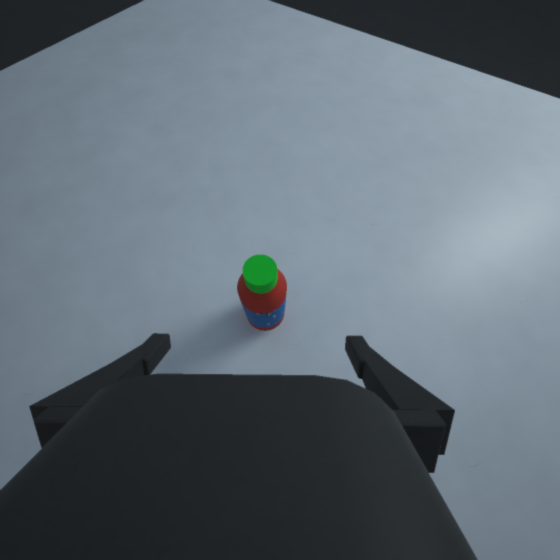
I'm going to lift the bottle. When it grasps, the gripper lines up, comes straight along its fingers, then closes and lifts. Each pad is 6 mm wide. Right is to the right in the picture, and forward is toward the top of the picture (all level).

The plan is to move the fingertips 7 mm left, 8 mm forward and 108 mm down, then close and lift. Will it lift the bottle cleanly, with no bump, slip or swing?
No.

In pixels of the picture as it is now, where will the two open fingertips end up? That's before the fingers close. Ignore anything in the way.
(208, 355) and (307, 356)

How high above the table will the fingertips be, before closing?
53 mm

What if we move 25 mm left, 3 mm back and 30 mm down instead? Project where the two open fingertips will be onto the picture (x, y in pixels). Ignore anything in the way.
(148, 354) and (294, 356)

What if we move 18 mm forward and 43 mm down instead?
(198, 326) and (327, 328)

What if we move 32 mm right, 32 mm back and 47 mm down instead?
(240, 405) and (382, 407)

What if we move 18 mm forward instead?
(176, 307) and (341, 309)

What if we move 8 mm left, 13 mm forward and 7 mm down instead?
(166, 320) and (326, 321)

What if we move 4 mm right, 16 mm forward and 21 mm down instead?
(194, 322) and (340, 323)

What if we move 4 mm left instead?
(163, 340) and (337, 342)

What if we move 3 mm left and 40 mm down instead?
(188, 352) and (325, 354)
